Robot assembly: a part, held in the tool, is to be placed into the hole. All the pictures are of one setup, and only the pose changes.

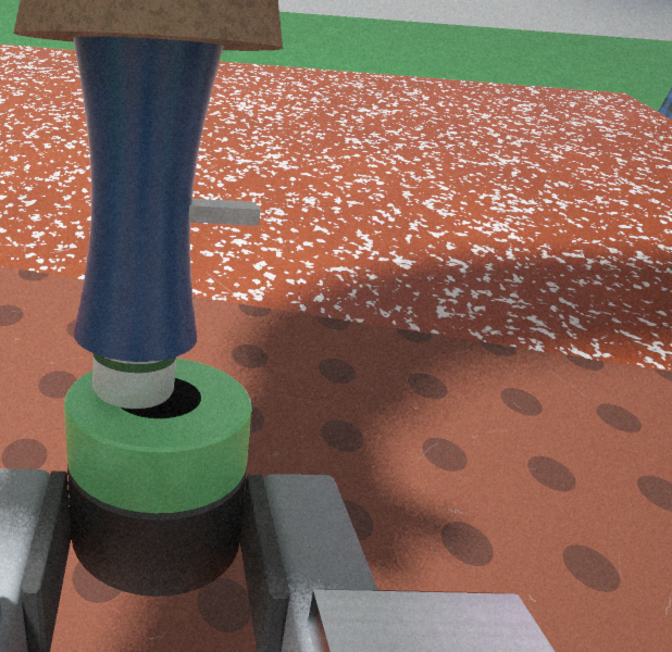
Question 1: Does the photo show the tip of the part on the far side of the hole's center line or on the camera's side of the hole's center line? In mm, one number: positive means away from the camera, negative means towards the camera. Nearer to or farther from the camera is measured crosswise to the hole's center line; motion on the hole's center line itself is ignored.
1.4
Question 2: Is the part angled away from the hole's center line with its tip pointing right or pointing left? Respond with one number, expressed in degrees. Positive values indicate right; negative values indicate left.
-2.4

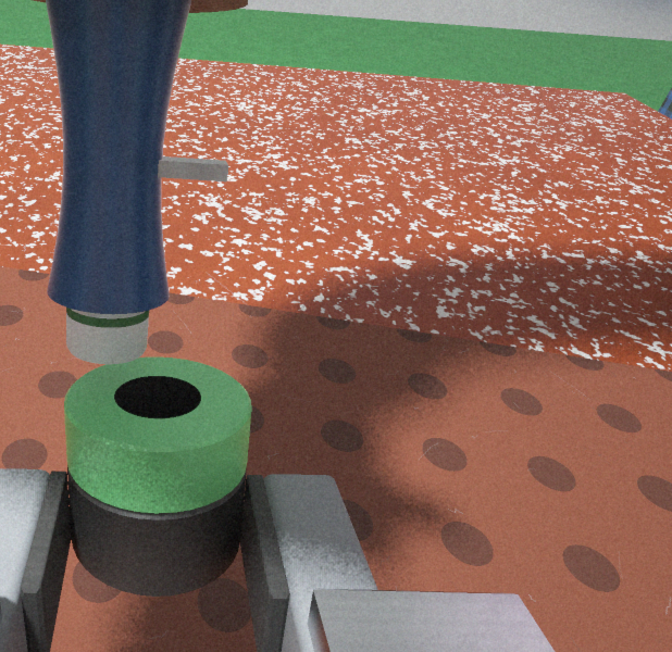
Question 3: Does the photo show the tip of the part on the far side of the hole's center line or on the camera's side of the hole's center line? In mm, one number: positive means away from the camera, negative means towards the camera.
4.8
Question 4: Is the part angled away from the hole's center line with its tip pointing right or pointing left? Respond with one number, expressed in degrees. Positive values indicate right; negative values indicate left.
-2.8

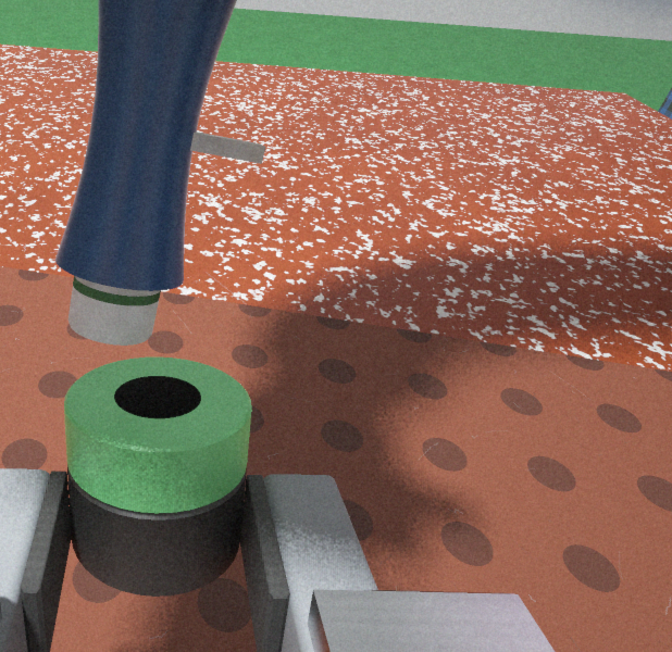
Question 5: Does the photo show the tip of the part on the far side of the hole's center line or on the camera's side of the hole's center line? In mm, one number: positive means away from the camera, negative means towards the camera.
1.2
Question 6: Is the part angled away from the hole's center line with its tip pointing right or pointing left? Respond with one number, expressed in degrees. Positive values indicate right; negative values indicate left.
-9.8

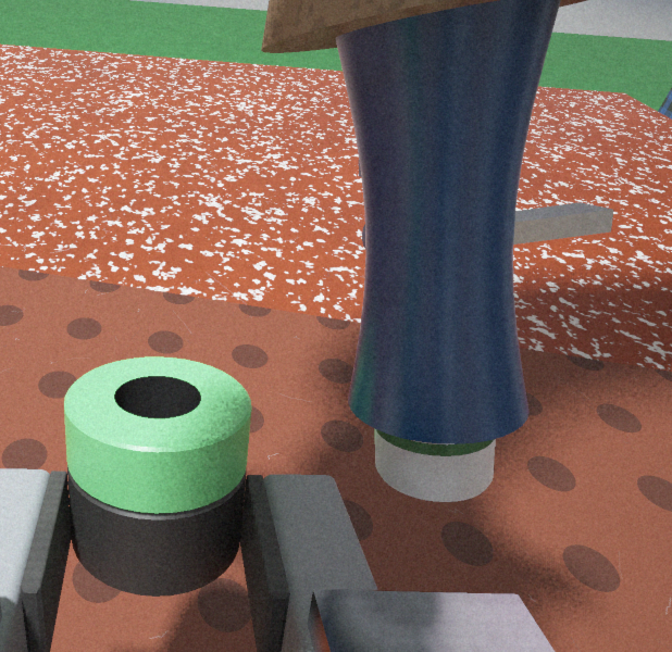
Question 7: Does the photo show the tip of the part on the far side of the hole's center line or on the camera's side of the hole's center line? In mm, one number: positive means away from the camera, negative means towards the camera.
-11.0
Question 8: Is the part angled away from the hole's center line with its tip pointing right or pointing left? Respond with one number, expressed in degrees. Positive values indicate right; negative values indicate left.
9.1

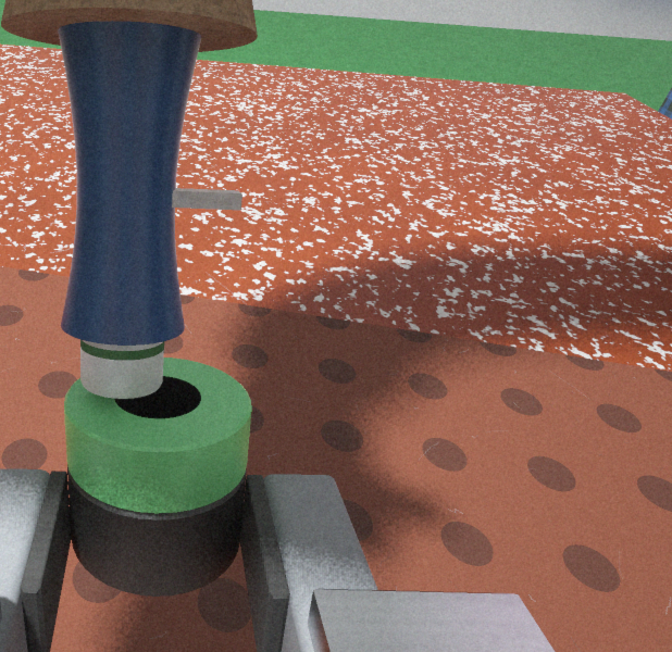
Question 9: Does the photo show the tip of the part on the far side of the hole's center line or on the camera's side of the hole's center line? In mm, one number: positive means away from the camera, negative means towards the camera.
1.1
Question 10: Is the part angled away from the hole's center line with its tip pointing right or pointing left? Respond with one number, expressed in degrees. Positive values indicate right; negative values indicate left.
-1.7

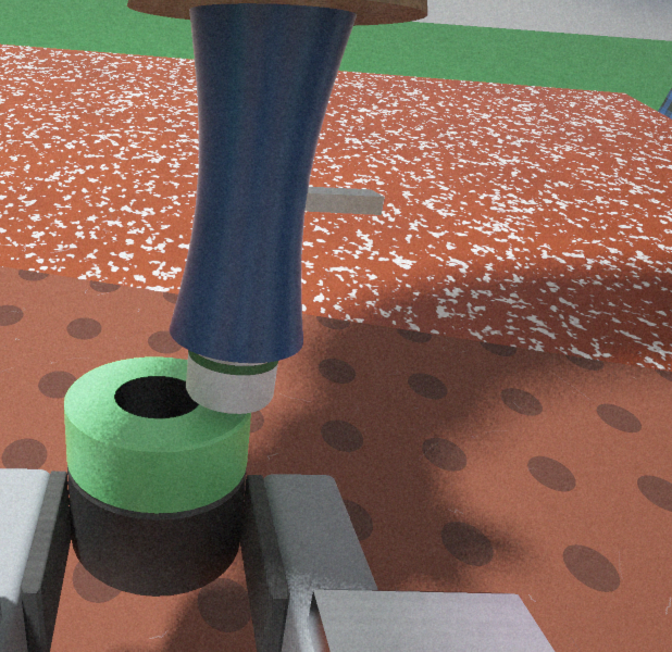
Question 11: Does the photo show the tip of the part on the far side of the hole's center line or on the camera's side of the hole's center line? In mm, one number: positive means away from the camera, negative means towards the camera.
-3.0
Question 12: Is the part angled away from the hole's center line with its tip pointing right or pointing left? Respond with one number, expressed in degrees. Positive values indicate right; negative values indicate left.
-2.1

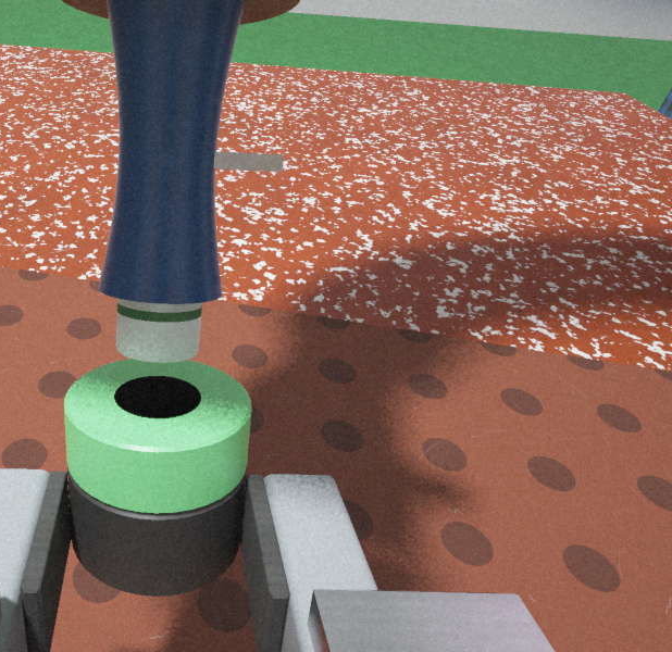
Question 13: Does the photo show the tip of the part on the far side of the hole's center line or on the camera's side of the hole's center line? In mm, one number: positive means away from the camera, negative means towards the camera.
1.9
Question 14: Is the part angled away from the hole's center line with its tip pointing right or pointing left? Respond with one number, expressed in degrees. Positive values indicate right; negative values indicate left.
-2.0

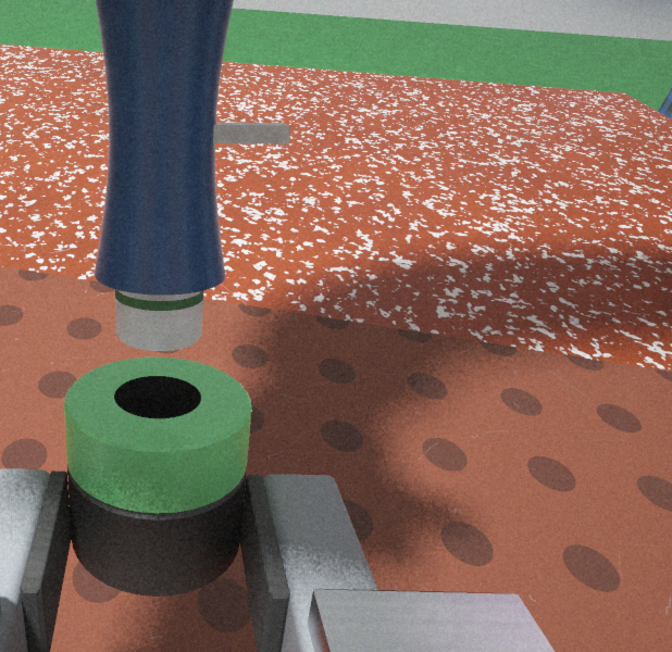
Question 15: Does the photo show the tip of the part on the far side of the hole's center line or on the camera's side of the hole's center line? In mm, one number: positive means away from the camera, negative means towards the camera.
0.0
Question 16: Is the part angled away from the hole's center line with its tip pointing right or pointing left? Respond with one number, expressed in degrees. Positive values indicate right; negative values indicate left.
0.0
